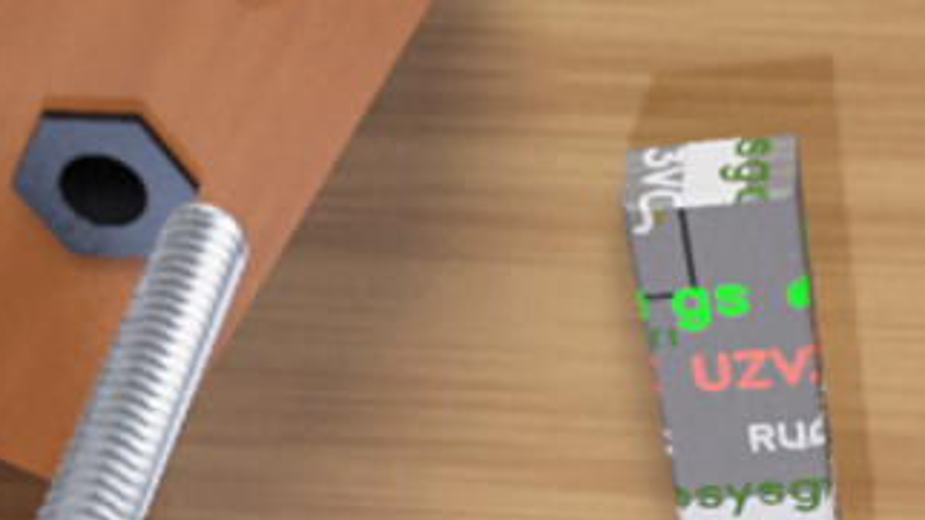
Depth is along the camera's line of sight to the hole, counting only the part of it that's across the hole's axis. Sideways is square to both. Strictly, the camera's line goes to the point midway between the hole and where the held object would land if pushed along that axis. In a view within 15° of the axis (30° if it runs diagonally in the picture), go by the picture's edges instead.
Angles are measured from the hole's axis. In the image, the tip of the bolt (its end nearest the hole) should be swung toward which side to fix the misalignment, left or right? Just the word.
left

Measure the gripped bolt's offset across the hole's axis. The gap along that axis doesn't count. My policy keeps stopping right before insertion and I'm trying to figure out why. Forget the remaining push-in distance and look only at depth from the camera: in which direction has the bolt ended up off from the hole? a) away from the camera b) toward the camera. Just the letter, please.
b

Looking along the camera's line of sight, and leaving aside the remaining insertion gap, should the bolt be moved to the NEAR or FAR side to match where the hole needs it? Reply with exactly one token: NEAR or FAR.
FAR

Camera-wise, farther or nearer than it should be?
Nearer

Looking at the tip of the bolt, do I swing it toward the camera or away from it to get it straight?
Away

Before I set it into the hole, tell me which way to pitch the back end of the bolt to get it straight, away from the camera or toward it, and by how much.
Toward the camera by 2.4°

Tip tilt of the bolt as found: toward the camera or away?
As found, the tip is tilted 2.4° toward the camera.

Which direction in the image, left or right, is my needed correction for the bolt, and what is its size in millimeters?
Left, 7.8 mm

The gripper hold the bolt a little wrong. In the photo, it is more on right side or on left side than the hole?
Right side

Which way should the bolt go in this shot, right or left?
It should go left.
